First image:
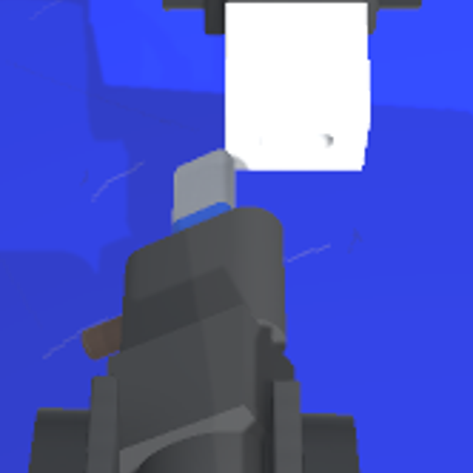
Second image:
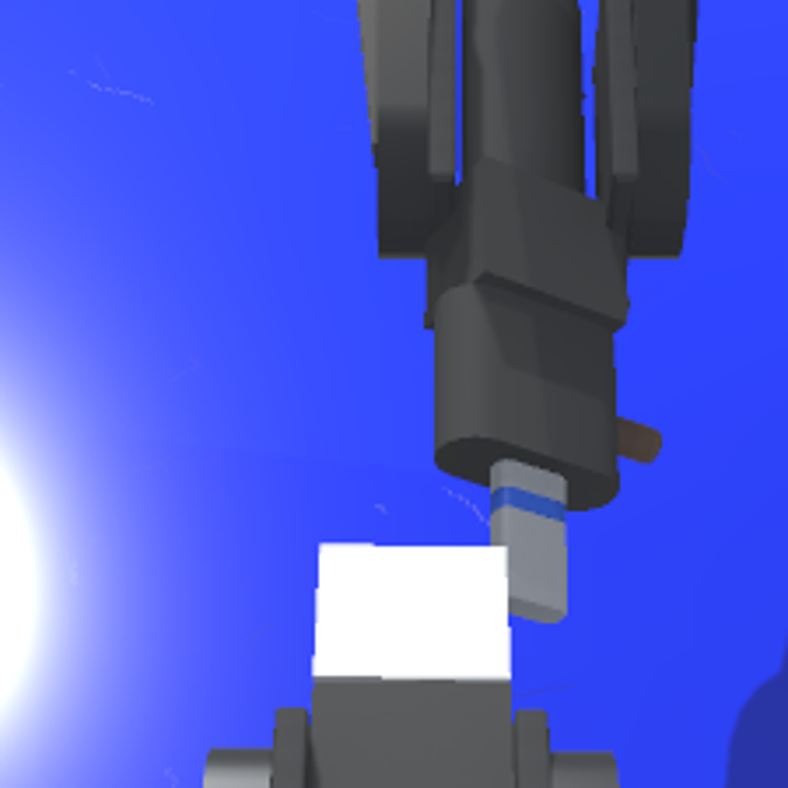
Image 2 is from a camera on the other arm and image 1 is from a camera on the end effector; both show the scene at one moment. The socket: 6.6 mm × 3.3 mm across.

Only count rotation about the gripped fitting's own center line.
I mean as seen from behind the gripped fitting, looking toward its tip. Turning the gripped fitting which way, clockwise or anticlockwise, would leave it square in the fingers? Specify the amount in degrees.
clockwise, 31°
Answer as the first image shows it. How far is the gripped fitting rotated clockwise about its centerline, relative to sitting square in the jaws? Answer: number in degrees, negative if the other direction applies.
-31
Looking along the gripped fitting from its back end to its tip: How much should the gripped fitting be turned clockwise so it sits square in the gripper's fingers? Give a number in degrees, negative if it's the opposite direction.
31
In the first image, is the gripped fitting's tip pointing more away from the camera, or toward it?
away
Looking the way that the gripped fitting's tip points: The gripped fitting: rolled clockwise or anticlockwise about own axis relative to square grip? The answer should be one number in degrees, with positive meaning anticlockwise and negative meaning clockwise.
31
